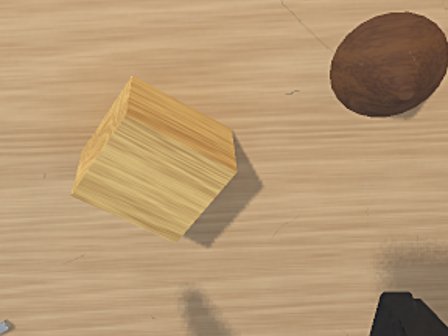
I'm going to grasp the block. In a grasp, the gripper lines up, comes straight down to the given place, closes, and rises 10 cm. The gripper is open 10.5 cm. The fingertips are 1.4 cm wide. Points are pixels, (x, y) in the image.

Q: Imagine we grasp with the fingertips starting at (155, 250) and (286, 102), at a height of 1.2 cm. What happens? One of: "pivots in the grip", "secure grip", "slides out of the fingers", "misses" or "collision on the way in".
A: secure grip
